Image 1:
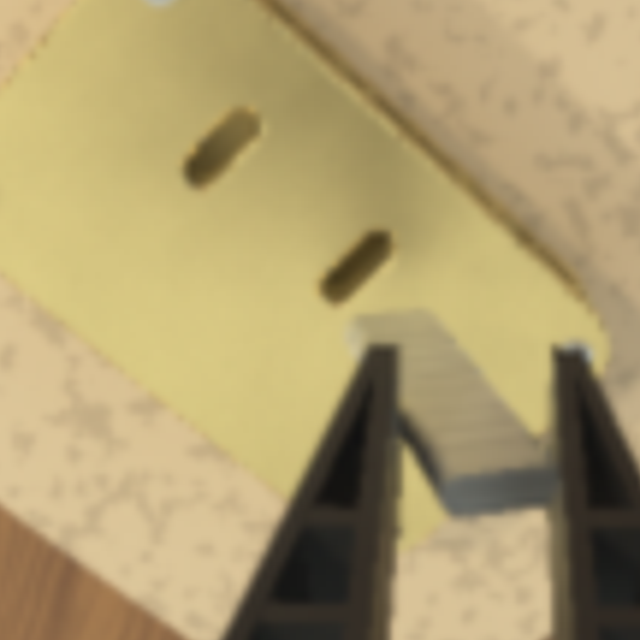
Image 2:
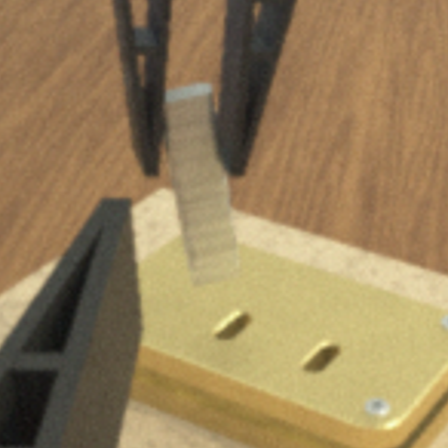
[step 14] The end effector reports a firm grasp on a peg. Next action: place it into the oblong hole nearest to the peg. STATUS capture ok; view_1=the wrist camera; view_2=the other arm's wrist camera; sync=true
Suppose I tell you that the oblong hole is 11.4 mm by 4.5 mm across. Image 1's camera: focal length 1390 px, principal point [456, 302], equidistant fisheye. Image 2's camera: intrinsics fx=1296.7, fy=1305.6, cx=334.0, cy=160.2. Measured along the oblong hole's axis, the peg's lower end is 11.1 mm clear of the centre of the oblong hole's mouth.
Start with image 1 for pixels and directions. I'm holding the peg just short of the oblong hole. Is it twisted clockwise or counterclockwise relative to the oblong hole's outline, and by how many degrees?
Clockwise, 44 degrees.
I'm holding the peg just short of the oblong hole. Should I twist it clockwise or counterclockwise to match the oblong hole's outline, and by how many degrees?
Counterclockwise, 44 degrees.
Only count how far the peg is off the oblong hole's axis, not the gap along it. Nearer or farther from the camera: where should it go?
nearer
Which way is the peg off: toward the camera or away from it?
Away from the camera, 3 mm.
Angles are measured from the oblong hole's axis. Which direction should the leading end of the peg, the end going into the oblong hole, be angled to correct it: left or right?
right
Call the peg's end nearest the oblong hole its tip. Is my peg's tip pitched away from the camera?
Yes.
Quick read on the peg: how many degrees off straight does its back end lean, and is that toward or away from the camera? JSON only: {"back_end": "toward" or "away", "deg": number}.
{"back_end": "toward", "deg": 7}
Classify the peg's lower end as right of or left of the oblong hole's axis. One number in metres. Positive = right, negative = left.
0.003
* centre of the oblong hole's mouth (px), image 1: [357, 268]
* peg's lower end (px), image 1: [391, 328]
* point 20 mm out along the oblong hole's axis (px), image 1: [367, 340]
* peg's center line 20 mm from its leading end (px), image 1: [431, 387]
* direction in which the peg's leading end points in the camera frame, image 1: [-0.25, -0.28, 0.93]
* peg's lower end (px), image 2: [215, 276]
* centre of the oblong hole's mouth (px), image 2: [234, 325]
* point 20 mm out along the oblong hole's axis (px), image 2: [232, 244]
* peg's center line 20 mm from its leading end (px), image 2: [202, 201]
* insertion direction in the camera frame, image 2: [-0.02, 0.89, 0.45]
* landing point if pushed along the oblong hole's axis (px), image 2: [217, 320]
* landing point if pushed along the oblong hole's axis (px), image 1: [384, 289]
